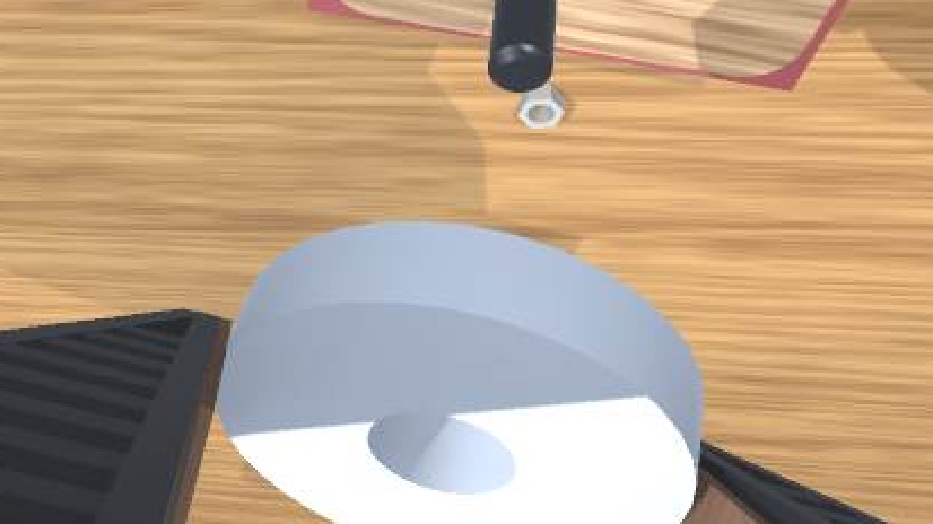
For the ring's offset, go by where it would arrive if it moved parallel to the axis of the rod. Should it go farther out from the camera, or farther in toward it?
Farther out from the camera, 2.1 mm.
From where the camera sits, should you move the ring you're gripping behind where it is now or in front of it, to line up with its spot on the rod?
Behind
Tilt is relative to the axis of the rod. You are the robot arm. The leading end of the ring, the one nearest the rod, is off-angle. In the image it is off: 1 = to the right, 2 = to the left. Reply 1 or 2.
1
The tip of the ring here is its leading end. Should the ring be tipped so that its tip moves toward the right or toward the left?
Its tip should move toward the left.
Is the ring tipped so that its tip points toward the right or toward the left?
Its tip points toward the right.
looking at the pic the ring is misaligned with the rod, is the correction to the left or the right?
to the right
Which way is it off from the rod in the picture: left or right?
Left
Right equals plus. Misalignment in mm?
-3.7 mm
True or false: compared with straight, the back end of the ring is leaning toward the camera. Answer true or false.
true
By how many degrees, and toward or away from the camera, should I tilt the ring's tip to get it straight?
2.6 degrees, toward the camera.
